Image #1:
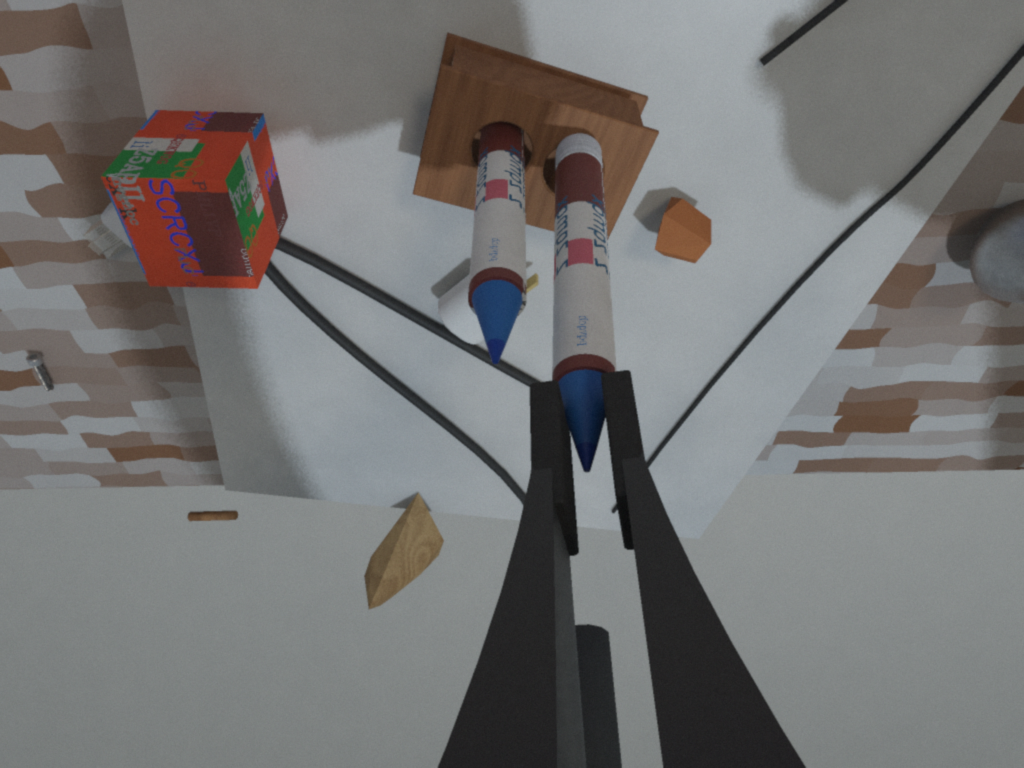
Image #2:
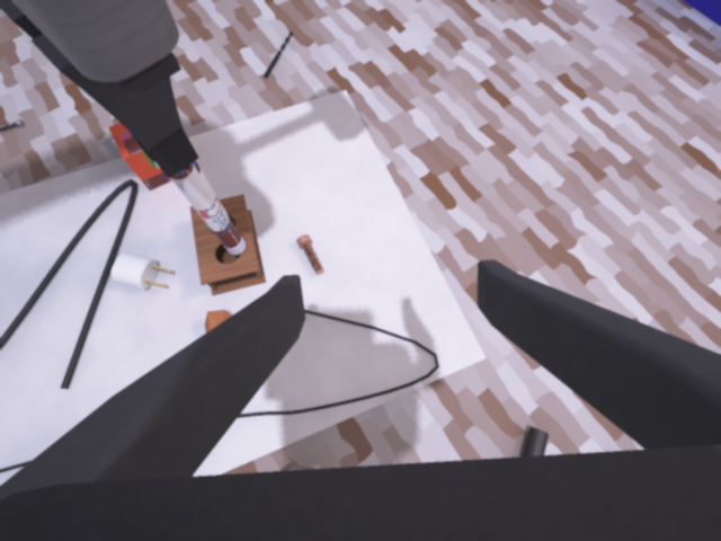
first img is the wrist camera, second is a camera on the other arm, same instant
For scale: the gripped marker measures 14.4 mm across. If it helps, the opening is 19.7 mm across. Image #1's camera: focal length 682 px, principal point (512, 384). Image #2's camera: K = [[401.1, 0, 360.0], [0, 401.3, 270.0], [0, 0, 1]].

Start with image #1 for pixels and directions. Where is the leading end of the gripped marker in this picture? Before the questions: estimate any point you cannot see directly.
(578, 153)

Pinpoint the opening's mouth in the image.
(572, 172)

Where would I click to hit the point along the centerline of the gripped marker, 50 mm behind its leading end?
(581, 250)

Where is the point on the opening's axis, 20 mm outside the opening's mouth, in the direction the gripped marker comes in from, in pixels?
(576, 205)

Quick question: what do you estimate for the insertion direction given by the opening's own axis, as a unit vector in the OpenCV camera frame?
[0.00, -0.72, 0.69]

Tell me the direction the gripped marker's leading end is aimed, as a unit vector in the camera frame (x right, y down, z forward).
[0.05, -0.74, 0.67]

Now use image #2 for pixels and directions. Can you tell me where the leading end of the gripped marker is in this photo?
(236, 246)

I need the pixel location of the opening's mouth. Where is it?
(227, 251)

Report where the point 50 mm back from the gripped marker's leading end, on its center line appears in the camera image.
(212, 212)

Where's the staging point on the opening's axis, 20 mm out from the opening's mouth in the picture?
(219, 240)

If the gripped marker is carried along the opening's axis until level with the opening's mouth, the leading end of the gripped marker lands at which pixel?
(237, 248)

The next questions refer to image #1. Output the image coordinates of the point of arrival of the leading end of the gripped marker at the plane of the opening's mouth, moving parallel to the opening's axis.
(578, 149)

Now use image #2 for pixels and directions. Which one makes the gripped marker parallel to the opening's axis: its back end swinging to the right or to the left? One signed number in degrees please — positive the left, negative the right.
-3.2

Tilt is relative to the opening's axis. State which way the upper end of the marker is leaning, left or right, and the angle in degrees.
Left, 3.2 degrees

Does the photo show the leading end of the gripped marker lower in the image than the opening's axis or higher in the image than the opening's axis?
higher

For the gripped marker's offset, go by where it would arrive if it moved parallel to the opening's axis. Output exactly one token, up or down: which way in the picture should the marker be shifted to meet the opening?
down

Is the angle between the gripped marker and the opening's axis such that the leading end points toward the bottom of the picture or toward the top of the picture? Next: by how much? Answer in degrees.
down, 1.2 degrees

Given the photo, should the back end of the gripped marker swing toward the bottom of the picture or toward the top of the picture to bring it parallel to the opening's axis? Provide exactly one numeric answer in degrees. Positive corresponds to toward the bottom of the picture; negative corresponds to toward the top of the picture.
1.2
